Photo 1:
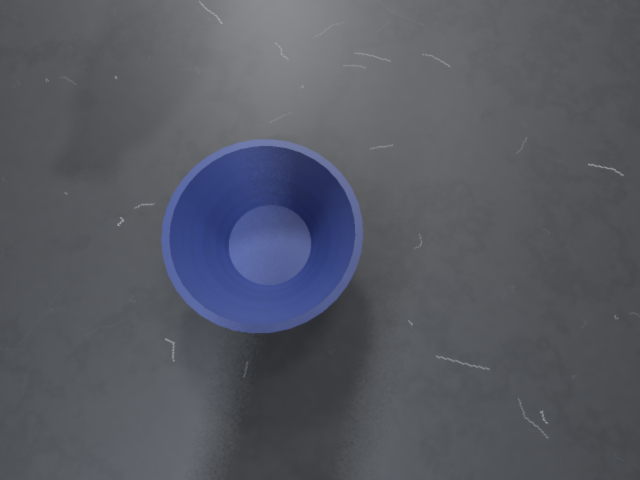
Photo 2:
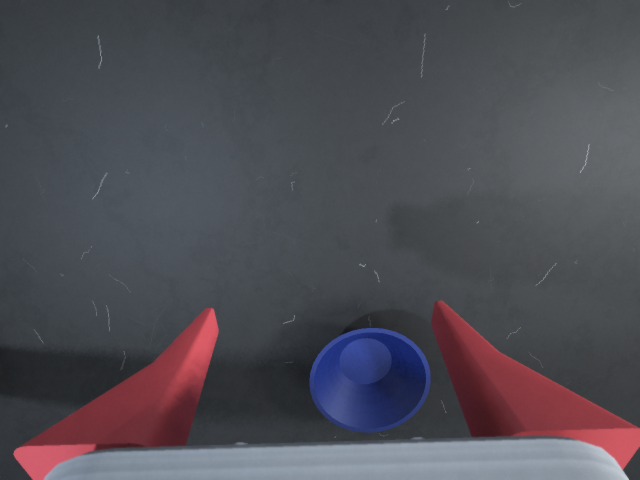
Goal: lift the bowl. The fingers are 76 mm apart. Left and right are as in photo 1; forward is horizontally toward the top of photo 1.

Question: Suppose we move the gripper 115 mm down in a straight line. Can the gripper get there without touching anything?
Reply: Yes
